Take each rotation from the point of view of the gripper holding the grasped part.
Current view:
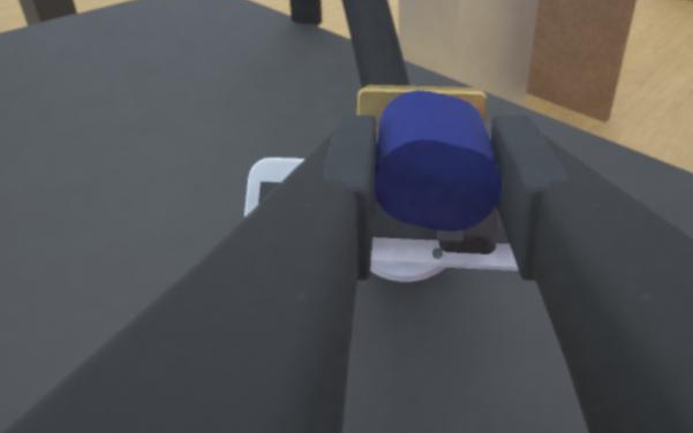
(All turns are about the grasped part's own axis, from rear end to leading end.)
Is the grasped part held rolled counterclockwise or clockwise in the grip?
clockwise

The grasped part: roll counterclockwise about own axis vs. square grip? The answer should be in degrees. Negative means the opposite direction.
-15
